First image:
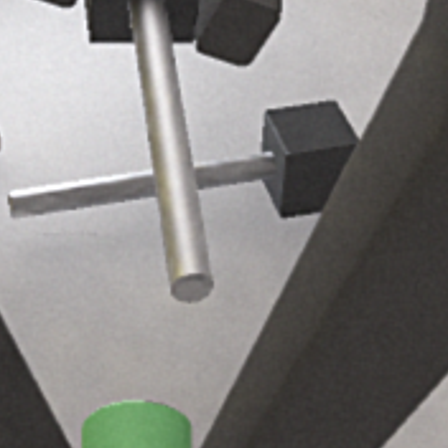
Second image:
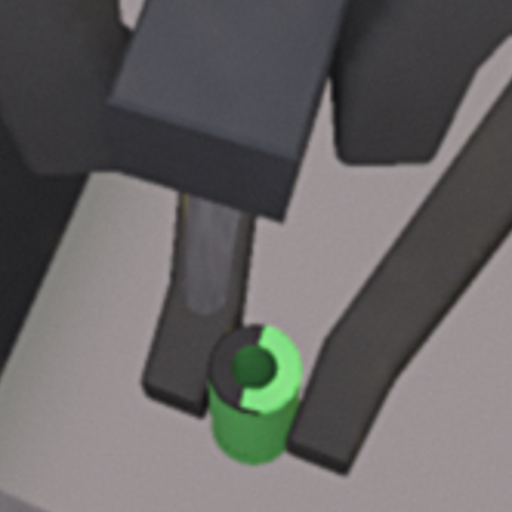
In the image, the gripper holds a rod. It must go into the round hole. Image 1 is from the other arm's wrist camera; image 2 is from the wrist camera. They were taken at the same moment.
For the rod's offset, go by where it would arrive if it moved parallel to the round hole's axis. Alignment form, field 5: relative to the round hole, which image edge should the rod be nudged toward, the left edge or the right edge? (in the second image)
Right edge
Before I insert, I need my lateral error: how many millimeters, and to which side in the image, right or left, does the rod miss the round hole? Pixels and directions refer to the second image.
6.5 mm, left
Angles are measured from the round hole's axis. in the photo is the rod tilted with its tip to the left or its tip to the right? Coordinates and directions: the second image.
left
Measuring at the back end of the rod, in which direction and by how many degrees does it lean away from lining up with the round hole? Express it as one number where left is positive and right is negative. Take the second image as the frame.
-3°
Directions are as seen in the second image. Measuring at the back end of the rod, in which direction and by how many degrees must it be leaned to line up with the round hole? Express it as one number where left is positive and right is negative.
+3°
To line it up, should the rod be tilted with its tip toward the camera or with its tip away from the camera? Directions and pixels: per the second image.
Tilt it 7° with its tip toward the camera.
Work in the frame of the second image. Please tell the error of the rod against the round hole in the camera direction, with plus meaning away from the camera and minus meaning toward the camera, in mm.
+2.7 mm
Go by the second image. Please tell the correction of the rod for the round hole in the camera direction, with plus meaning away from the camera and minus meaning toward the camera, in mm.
-2.7 mm
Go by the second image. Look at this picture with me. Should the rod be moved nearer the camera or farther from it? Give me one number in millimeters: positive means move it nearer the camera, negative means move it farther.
+2.7 mm
